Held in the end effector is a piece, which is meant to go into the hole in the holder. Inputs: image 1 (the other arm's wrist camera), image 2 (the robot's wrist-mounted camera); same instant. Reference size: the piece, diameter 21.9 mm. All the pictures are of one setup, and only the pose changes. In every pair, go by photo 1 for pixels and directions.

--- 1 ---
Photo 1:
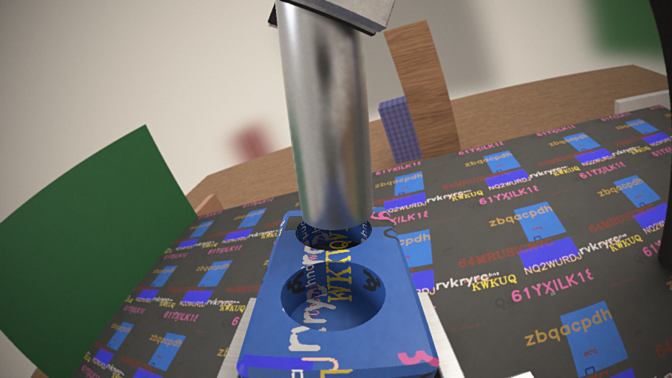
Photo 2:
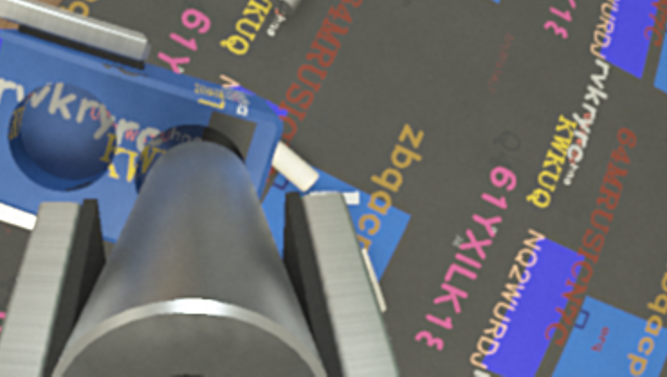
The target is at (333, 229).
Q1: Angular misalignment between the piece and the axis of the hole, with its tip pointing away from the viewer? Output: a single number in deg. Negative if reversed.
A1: 1

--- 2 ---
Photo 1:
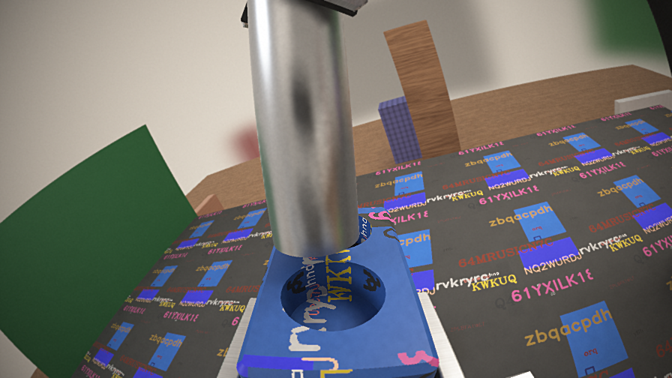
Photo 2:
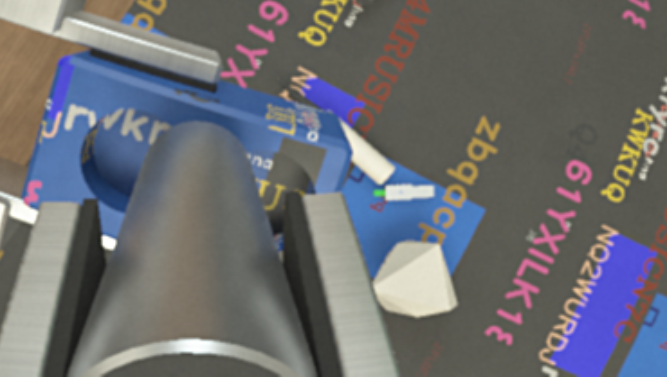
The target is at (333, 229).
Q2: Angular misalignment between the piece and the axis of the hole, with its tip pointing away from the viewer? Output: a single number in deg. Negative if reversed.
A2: -7

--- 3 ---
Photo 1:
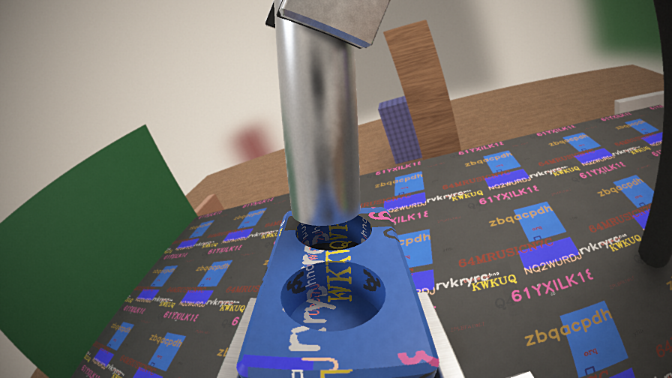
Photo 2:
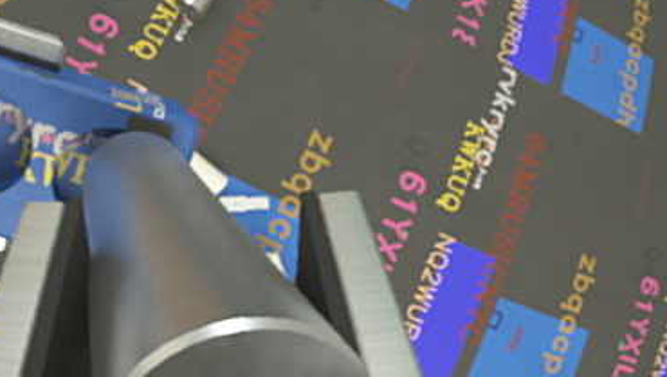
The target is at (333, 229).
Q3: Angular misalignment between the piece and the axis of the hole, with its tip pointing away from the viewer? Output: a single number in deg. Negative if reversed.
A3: -2

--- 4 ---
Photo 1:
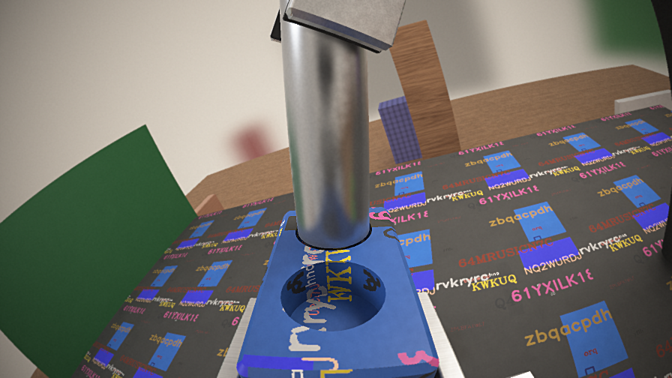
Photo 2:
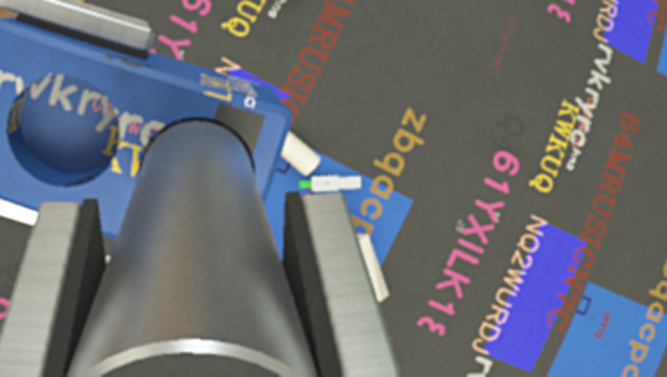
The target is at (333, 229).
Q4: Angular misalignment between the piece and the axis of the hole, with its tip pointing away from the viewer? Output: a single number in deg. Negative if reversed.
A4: 0
